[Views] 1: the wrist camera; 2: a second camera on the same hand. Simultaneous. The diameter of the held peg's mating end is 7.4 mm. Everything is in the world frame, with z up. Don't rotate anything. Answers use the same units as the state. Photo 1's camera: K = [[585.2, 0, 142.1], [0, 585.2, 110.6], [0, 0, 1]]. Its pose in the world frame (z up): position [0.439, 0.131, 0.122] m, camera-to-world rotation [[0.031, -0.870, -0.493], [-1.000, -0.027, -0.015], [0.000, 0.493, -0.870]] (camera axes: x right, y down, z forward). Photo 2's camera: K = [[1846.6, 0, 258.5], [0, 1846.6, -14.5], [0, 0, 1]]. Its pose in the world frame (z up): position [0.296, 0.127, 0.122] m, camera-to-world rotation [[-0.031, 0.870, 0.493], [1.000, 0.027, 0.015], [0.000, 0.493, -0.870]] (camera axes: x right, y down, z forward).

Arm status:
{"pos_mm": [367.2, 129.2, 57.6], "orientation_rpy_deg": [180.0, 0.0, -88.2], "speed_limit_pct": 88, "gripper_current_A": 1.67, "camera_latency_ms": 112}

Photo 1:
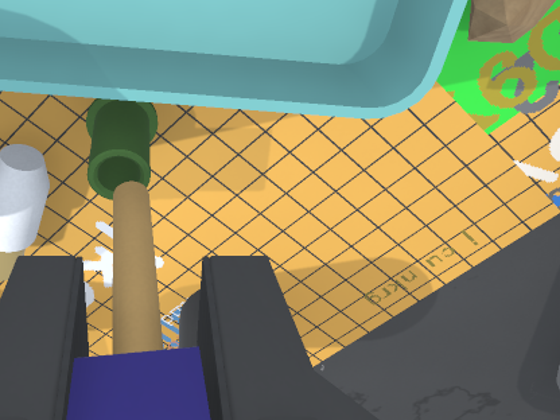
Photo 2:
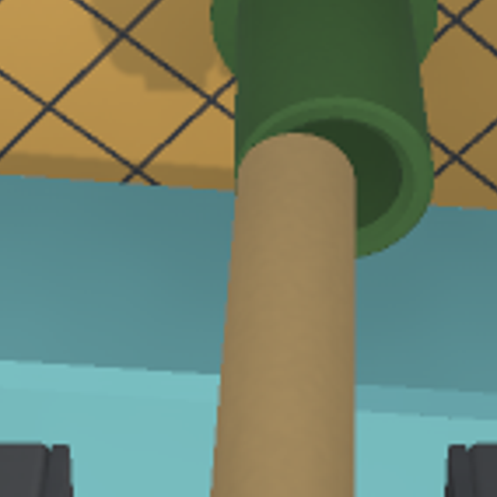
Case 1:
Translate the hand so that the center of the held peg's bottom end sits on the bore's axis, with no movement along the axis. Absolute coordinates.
[369.7, 131.9, 57.6]
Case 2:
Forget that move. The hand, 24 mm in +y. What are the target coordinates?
[367.2, 153.2, 57.6]
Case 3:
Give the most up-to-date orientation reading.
[180.0, 0.0, -88.2]
